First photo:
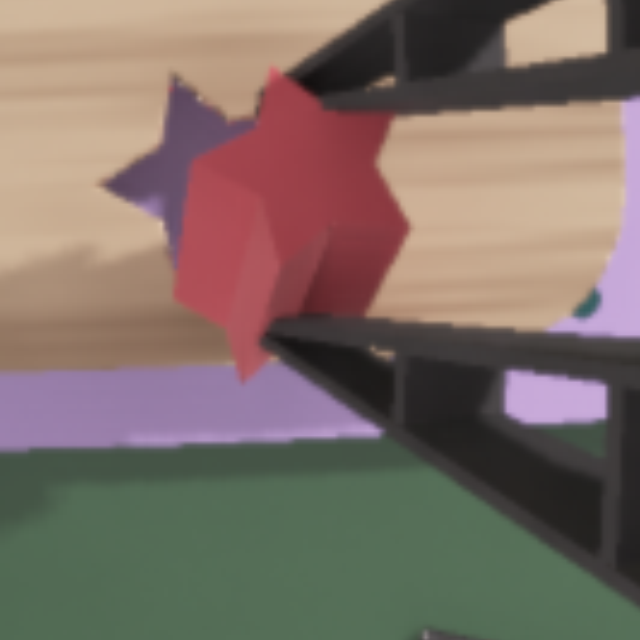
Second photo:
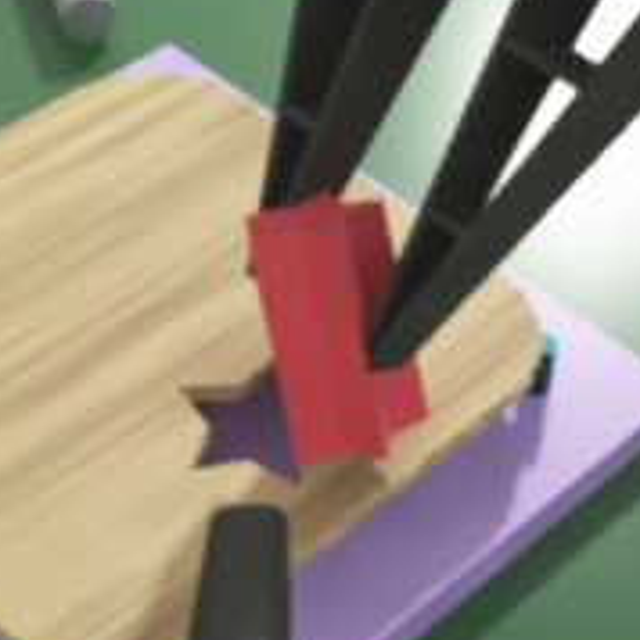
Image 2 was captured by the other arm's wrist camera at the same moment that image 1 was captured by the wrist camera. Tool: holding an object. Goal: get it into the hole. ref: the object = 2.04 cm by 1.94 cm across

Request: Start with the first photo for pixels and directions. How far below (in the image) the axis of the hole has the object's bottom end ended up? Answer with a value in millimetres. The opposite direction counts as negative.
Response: 13.6
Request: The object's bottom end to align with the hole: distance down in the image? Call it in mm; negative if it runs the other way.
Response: -13.6
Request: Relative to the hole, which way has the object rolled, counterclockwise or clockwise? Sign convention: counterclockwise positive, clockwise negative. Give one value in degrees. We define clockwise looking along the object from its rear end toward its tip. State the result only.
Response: -2
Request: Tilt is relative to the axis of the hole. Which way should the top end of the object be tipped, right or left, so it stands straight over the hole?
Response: It should be tipped left.
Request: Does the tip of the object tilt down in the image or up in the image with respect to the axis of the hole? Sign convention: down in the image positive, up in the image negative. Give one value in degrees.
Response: 25
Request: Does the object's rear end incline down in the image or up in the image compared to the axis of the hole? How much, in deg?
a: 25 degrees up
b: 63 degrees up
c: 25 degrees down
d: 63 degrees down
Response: a
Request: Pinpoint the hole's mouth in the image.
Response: [211, 181]
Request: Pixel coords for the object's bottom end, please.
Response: [267, 300]
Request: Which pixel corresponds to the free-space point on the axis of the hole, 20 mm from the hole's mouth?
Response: [213, 175]
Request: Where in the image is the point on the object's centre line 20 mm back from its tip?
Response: [291, 225]
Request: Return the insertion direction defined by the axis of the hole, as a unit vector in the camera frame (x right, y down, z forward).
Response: [-0.03, 0.00, 1.00]
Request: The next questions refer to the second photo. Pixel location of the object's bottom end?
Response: [355, 433]
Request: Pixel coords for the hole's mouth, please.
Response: [259, 420]
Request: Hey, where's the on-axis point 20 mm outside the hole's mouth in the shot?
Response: [261, 323]
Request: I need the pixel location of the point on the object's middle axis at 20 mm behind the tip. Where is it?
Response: [327, 306]
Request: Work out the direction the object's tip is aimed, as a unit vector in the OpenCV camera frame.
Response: [0.21, 0.93, 0.29]
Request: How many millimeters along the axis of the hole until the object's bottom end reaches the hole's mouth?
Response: 4.3 mm
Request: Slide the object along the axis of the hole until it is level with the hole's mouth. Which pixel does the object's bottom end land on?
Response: [354, 453]
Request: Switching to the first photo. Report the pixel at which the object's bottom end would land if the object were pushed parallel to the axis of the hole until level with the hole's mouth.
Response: [265, 297]
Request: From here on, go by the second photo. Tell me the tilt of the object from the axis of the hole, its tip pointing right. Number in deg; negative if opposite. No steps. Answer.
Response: 14
